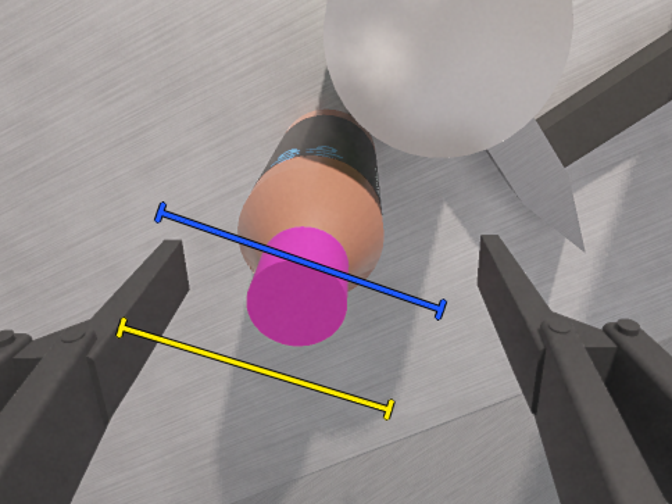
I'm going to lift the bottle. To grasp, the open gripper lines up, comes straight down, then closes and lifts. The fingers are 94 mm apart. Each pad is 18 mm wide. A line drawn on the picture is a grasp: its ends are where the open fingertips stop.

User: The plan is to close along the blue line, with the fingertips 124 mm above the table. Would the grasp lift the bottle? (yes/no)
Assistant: yes
